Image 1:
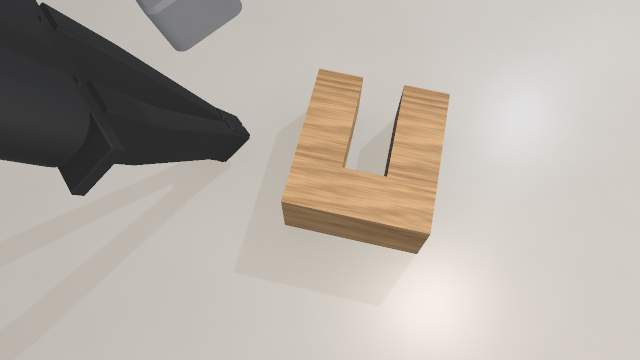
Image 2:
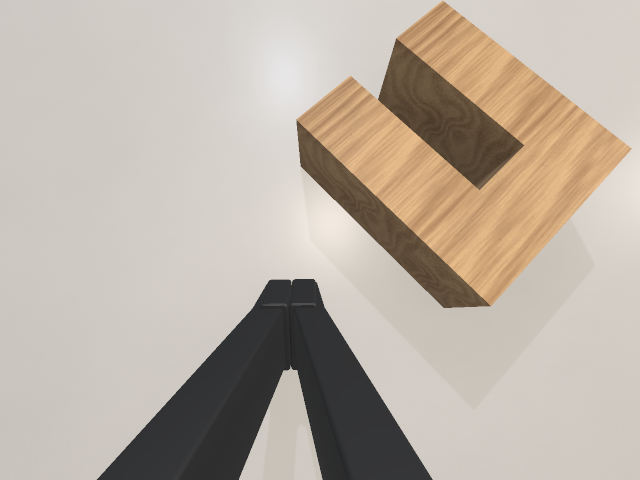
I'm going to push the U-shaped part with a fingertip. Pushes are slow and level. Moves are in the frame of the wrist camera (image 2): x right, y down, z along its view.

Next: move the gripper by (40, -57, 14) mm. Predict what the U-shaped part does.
It slides, and turns clockwise by about 25° (seen from above).
